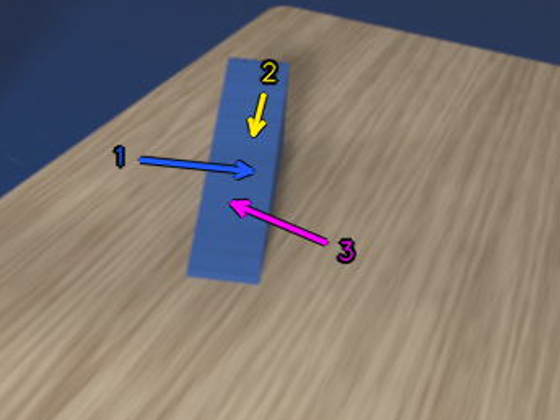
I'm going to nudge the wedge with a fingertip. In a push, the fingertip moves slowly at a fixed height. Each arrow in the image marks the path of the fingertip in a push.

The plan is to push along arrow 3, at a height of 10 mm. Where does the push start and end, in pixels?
From [325, 242] to [233, 203]

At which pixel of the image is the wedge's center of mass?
[246, 157]

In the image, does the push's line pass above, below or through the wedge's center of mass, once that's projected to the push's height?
Below it

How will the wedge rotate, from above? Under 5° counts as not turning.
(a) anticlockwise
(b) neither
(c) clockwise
c
